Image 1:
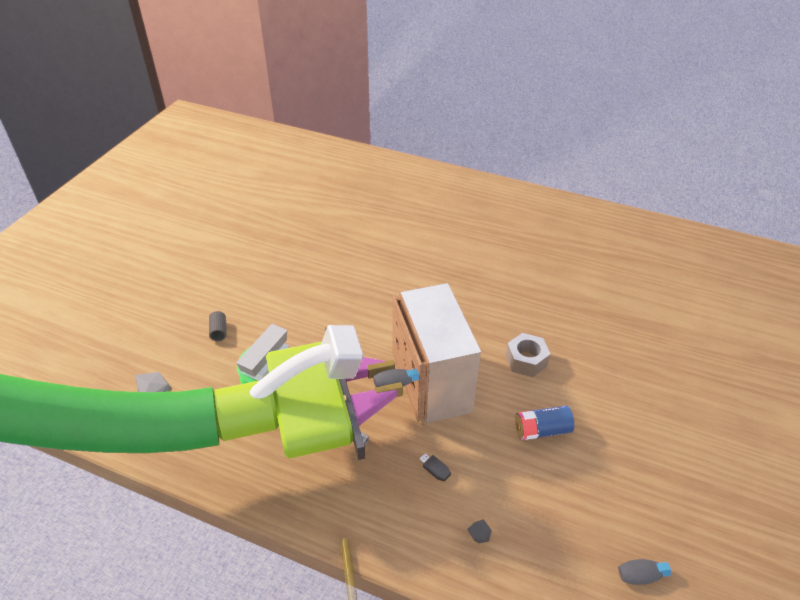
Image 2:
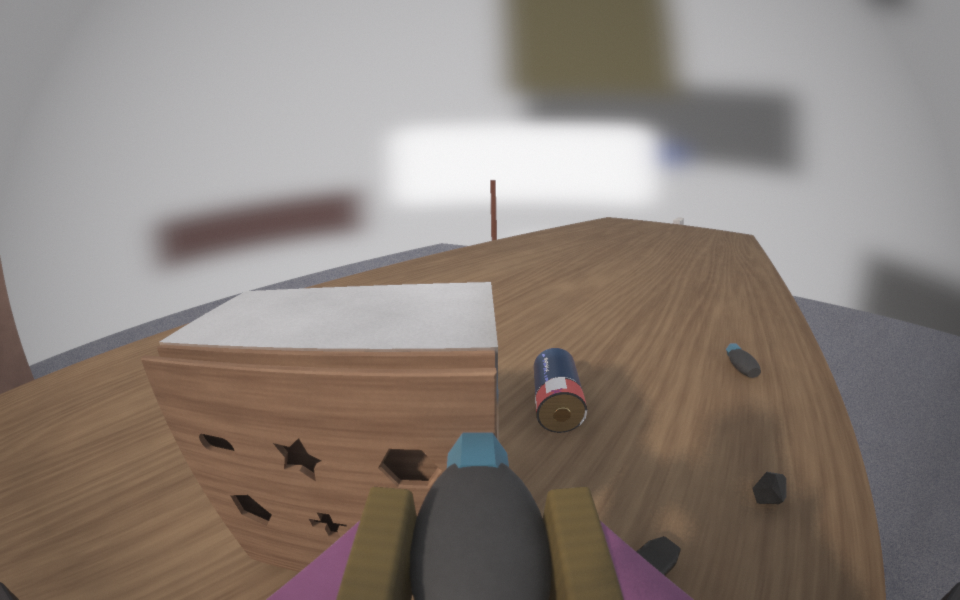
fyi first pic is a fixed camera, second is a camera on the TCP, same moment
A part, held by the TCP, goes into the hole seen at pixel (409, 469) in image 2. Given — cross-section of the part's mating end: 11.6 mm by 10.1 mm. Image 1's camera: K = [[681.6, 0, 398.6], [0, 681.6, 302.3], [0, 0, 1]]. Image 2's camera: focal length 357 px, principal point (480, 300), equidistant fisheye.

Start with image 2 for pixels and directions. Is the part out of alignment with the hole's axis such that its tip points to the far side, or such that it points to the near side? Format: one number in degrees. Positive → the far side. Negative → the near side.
5

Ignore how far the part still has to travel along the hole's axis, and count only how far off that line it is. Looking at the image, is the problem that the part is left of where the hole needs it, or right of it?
It's right of it.

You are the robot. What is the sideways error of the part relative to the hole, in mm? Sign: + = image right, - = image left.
+13 mm

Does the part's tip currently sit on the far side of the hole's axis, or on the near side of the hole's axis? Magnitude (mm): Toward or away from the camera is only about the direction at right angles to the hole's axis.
8 mm to the near side

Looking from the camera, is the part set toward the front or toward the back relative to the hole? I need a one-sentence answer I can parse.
It is set toward the front.

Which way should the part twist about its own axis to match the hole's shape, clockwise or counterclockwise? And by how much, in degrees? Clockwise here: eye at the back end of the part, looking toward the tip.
2 deg counterclockwise
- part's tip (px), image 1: (417, 374)
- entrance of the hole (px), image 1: (413, 366)
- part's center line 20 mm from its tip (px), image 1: (396, 378)
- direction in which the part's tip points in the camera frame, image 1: [0.95, -0.15, 0.27]
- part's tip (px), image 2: (477, 451)
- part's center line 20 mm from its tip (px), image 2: (479, 527)
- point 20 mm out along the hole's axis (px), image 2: (392, 546)
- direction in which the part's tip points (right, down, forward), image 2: [-0.02, -0.24, 0.97]
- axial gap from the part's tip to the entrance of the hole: 1 mm
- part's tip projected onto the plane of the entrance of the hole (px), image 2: (477, 449)
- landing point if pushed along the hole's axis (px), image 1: (417, 374)

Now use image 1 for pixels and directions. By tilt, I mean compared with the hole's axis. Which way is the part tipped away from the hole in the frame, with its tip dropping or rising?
dropping

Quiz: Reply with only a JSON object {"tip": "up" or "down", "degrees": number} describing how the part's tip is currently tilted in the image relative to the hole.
{"tip": "down", "degrees": 2}
